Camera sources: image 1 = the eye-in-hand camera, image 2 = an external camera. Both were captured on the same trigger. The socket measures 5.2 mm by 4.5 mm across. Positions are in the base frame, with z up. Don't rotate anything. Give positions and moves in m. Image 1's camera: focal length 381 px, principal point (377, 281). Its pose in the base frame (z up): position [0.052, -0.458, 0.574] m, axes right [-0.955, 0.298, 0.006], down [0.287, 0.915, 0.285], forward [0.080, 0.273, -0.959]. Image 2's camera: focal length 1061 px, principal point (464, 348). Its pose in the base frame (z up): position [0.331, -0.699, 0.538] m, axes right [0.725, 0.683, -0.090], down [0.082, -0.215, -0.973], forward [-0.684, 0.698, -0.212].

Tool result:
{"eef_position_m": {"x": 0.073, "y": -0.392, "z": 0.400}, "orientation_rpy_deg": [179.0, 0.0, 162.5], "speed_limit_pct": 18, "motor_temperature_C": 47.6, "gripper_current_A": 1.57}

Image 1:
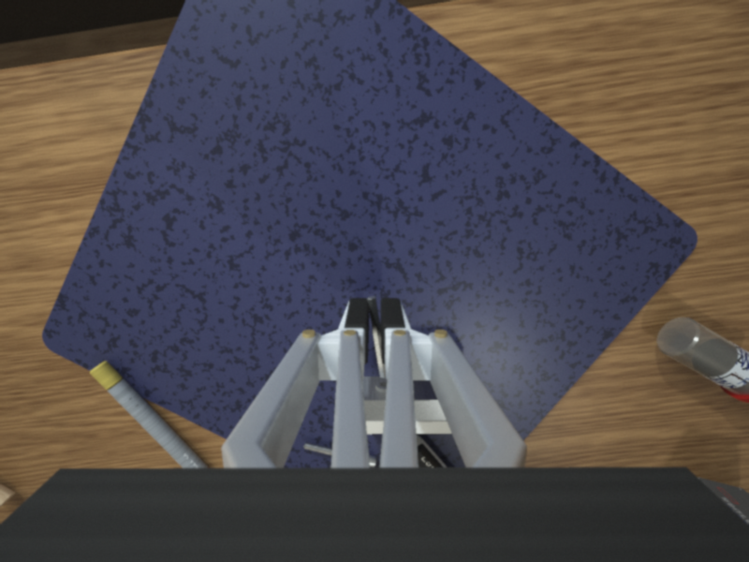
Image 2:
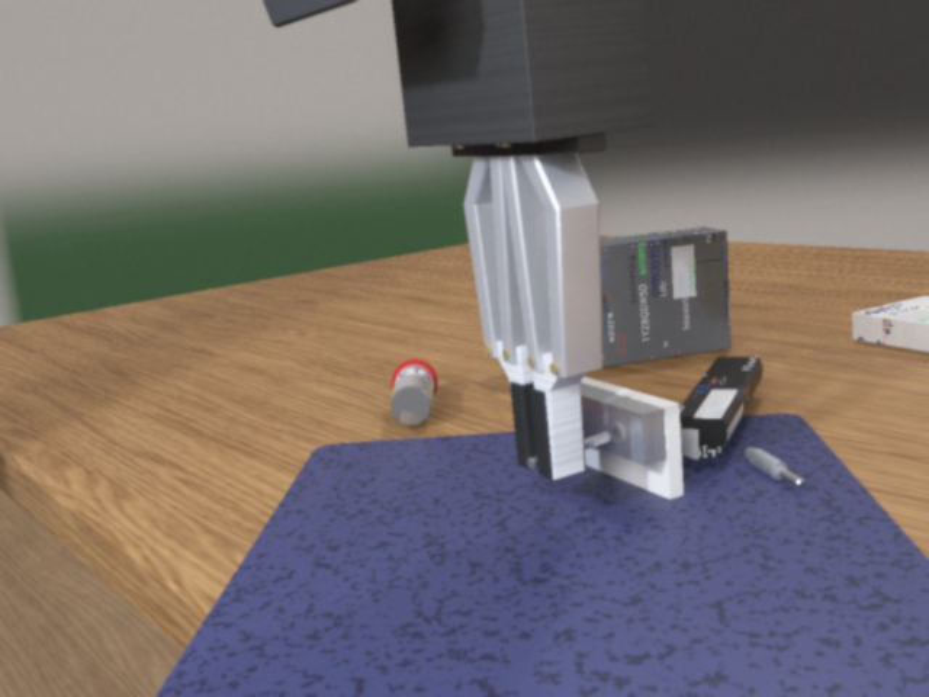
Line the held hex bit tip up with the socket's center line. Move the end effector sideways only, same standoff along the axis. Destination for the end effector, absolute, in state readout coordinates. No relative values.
{"x": 0.073, "y": -0.392, "z": 0.401}

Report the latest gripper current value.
1.57 A
